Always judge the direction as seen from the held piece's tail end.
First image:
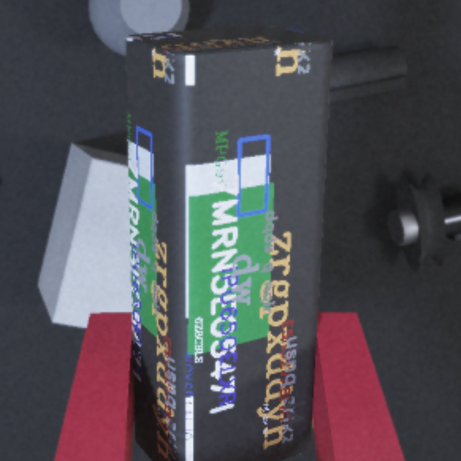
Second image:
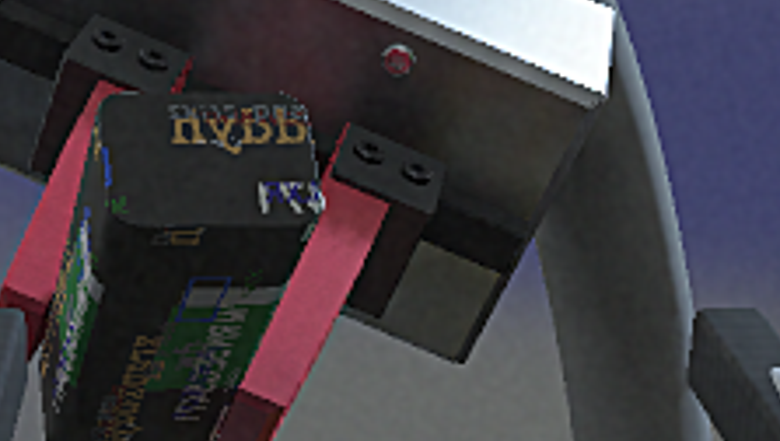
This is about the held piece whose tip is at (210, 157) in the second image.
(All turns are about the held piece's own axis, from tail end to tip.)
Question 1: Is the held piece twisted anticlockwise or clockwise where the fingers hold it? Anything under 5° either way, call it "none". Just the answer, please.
Clockwise
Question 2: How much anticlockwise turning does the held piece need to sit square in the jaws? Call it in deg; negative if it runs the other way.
28
